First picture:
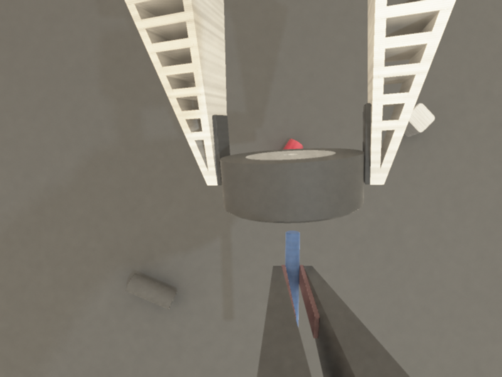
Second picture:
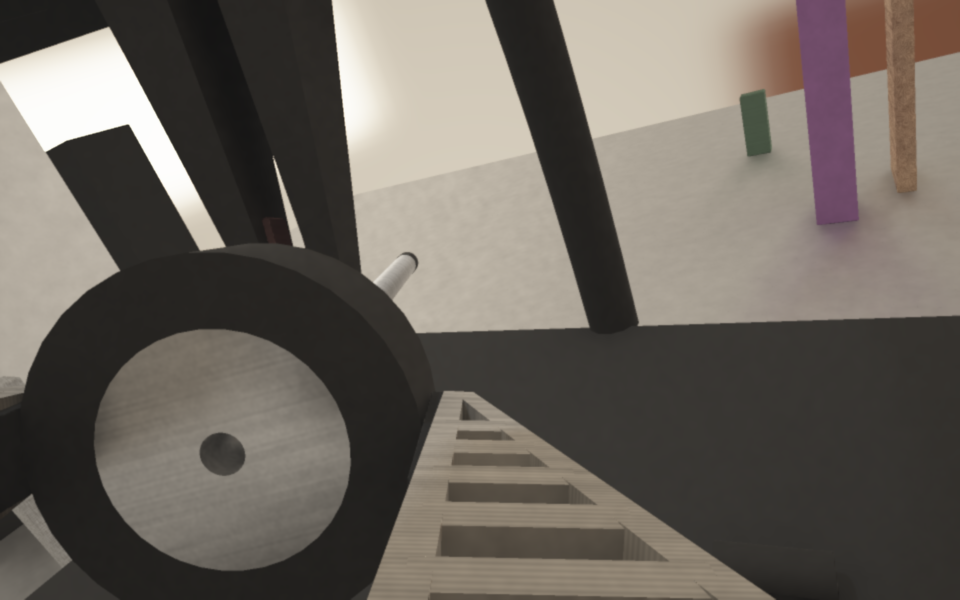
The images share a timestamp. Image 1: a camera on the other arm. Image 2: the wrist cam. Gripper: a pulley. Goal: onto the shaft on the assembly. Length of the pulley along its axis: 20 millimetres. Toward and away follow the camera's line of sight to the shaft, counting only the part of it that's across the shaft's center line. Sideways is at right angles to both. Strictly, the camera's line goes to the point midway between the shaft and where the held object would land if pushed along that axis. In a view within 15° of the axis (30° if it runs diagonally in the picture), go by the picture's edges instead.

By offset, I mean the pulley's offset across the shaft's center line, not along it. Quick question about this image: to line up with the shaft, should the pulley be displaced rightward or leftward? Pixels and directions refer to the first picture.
It should be displaced rightward.
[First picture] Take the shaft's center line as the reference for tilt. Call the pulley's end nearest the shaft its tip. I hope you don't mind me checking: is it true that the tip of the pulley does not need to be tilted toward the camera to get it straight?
No
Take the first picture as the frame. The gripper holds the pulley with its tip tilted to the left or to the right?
The tip is tilted to the right.
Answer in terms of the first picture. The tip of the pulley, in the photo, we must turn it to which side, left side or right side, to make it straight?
left
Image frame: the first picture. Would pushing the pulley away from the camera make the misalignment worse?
No
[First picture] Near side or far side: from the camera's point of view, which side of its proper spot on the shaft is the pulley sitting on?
Near side
